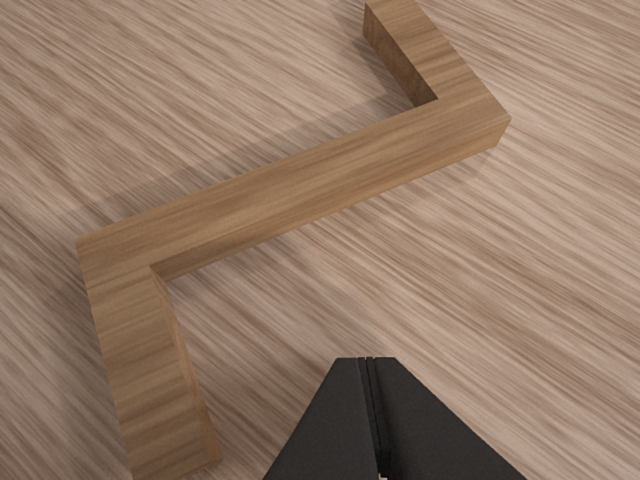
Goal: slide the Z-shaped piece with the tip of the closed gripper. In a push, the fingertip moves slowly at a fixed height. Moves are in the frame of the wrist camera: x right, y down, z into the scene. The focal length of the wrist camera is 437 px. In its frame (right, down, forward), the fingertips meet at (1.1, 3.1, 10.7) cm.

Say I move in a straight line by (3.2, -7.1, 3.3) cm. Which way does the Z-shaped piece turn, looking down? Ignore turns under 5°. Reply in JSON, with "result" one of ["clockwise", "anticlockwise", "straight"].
{"result": "anticlockwise"}

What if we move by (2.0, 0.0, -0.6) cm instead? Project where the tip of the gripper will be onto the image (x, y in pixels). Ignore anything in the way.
(454, 376)
